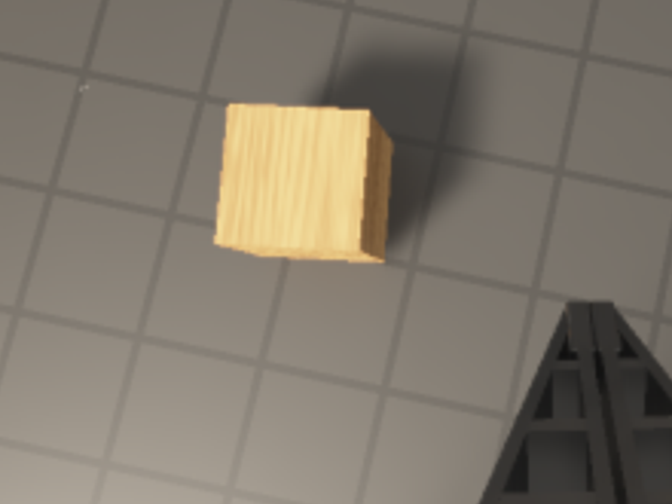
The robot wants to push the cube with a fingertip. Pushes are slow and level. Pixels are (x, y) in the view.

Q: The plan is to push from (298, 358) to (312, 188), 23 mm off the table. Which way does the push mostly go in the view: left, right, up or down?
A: up

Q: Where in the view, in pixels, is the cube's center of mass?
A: (311, 188)

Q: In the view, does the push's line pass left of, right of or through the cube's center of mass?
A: Through it

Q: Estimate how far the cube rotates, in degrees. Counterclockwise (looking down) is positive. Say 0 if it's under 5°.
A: 0
